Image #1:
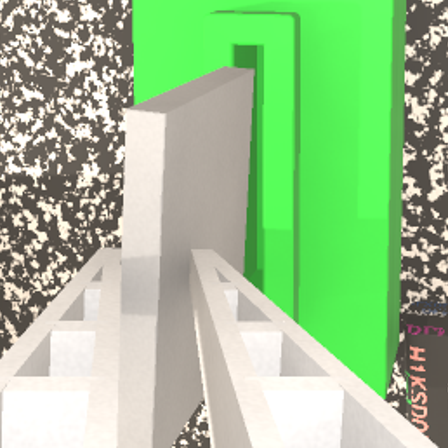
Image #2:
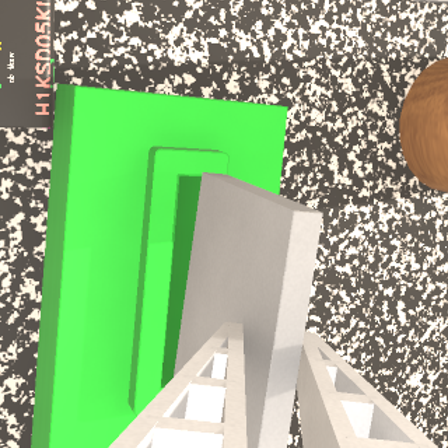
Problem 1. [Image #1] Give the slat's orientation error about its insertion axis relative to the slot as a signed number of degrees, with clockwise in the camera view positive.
3°
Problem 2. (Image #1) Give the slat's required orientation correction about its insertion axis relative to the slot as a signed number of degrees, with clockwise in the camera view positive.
-3°
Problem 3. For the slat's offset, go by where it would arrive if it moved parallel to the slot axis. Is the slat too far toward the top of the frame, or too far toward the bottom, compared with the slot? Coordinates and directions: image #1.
Too far toward the bottom
